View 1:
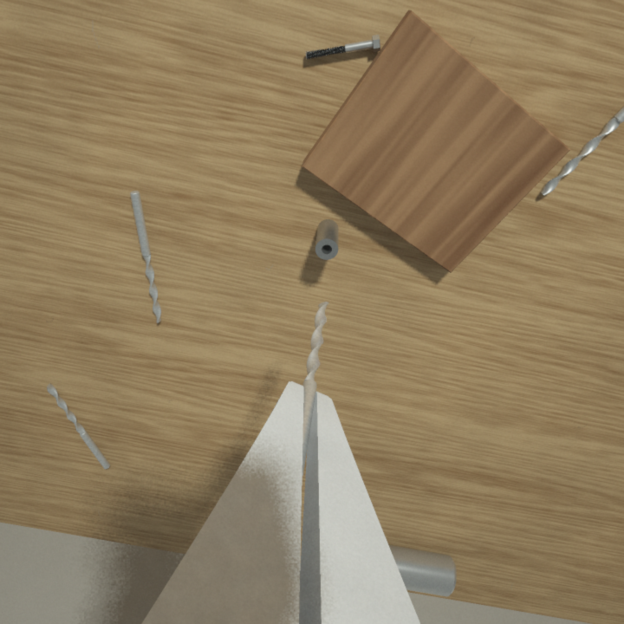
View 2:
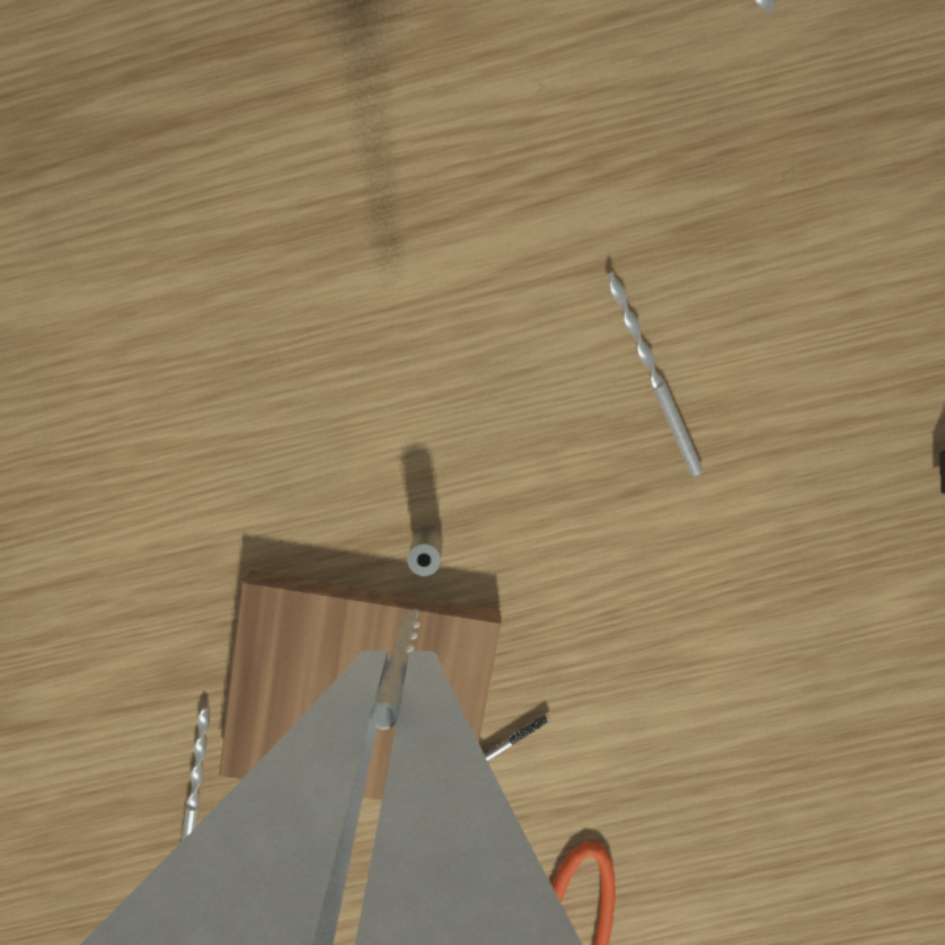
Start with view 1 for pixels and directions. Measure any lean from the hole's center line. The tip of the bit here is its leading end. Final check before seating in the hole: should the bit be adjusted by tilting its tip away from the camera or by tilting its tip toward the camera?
It should be adjusted by tilting its tip 8° away from the camera.

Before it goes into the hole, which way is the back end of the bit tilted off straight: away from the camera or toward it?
The back end is tilted 8° away from the camera.

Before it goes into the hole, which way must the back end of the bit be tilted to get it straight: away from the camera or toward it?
The back end must be tilted 8° toward the camera.

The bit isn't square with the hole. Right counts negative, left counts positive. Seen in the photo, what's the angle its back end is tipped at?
4°
